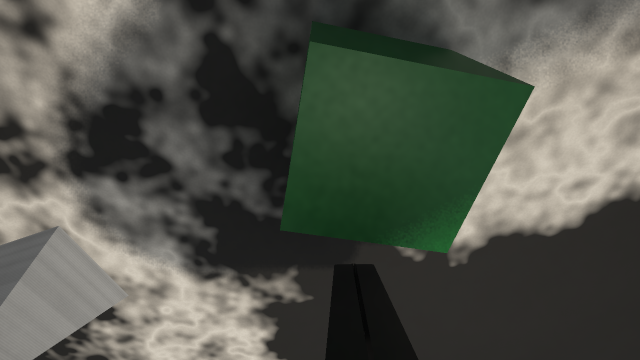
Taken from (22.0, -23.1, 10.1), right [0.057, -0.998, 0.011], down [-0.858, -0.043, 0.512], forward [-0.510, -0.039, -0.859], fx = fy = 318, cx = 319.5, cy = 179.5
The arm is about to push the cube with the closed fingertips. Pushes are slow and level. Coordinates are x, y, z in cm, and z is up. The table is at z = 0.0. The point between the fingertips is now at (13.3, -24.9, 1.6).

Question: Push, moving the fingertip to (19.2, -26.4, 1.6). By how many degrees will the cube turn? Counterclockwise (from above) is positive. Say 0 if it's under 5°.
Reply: 35

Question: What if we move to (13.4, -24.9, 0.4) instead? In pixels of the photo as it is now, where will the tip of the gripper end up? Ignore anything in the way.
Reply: (350, 243)

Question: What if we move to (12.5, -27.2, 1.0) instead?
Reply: (404, 271)

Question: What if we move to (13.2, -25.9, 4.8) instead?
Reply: (398, 354)

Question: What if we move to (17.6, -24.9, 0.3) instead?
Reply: (363, 146)

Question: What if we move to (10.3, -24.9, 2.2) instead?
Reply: (346, 331)
